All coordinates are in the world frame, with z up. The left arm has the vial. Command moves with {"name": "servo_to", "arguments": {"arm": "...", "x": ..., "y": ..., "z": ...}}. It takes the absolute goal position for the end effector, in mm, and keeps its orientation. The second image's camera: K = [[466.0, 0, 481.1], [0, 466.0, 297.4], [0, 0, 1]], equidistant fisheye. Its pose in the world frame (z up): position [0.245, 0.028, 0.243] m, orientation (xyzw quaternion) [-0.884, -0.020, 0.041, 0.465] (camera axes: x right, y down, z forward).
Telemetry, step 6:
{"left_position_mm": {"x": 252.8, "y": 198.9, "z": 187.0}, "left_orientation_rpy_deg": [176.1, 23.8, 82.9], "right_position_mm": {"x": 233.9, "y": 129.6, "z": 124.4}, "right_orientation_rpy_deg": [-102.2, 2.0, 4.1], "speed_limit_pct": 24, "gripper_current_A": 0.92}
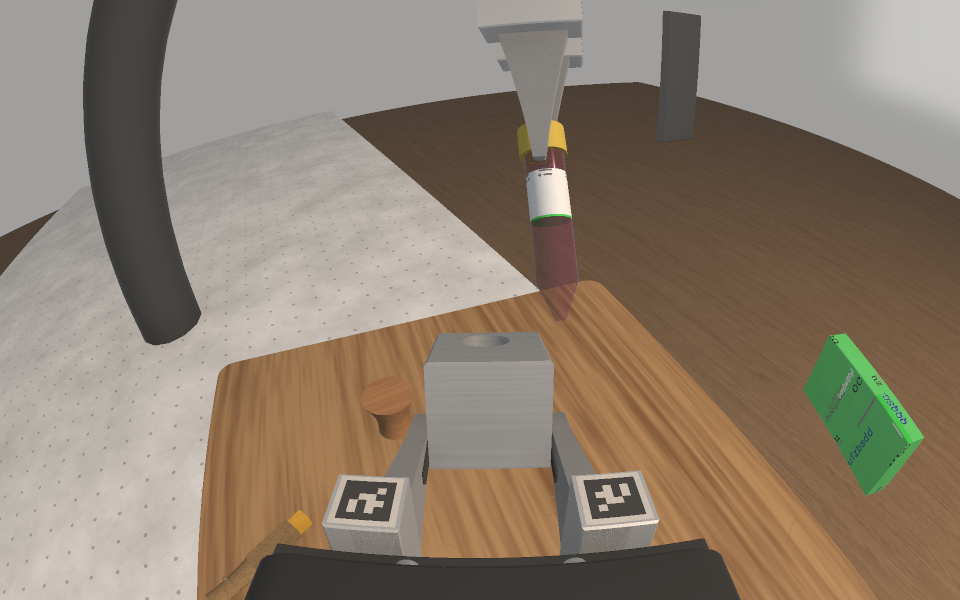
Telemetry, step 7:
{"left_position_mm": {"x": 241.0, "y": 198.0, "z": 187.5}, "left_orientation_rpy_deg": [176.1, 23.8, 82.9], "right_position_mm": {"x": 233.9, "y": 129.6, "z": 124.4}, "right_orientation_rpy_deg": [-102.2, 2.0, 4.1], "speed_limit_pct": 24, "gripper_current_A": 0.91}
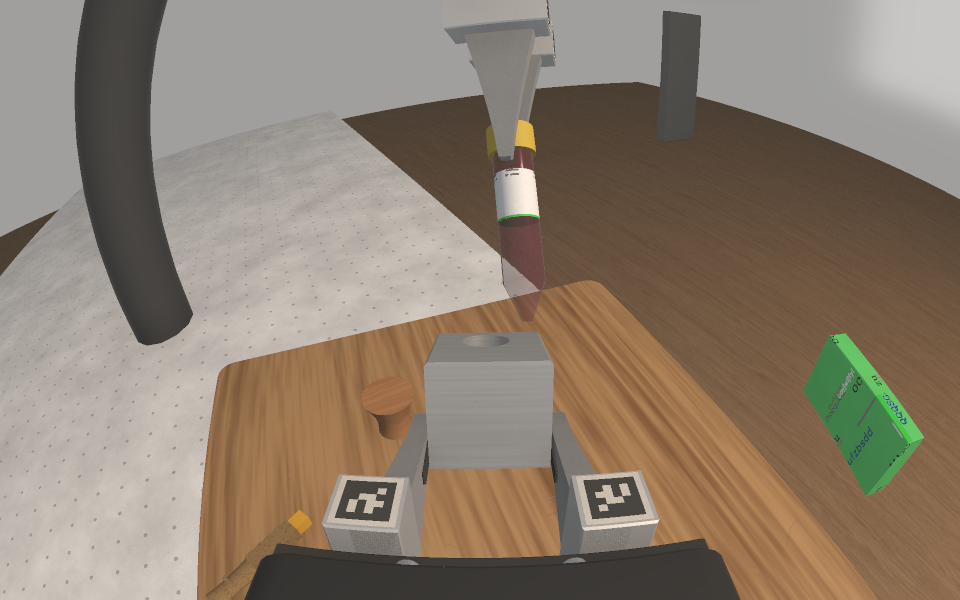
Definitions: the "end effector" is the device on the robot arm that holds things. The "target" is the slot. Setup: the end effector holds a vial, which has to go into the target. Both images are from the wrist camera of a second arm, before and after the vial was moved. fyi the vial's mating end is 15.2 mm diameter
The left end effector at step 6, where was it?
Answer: {"x": 252.8, "y": 198.9, "z": 187.0}

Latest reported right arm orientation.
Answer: [-102.2, 2.0, 4.1]
